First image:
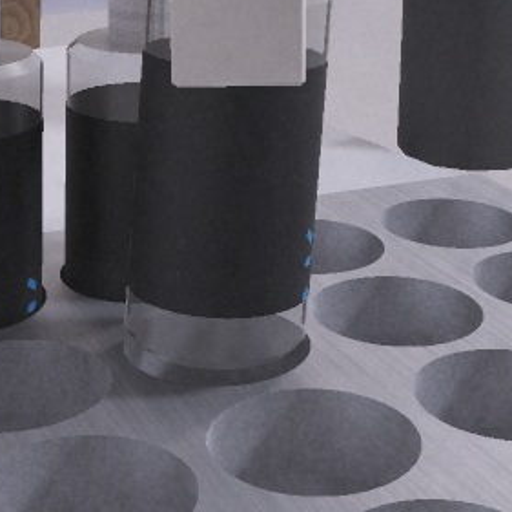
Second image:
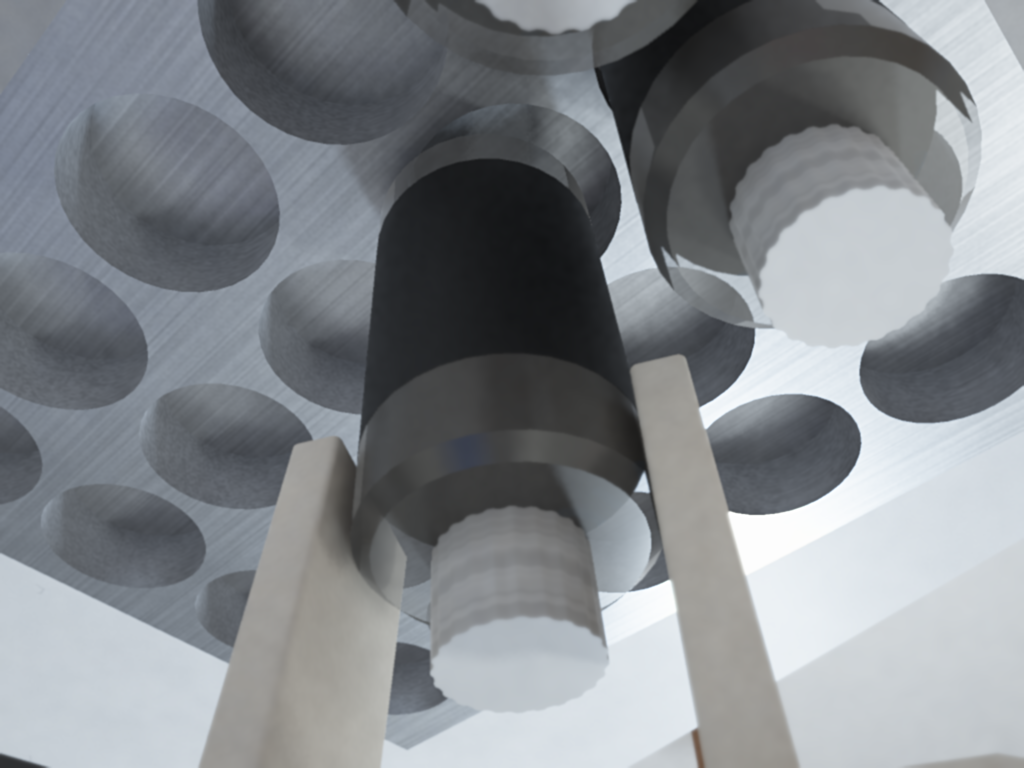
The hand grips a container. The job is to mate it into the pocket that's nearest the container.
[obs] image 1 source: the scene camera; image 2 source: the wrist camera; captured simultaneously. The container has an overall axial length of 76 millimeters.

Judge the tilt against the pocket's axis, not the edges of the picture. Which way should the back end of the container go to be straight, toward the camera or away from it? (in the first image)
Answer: Toward the camera, by 2°.

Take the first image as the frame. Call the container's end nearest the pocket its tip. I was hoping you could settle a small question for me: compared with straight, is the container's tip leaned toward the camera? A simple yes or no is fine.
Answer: Yes

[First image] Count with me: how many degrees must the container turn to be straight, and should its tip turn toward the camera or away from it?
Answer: 2 degrees, away from the camera.

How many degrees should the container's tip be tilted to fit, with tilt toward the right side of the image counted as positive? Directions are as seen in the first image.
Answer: 3°

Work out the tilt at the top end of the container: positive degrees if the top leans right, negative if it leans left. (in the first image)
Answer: +3°

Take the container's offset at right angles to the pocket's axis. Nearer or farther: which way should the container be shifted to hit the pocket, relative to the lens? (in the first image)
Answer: Farther

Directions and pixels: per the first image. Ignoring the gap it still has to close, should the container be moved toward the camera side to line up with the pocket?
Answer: No
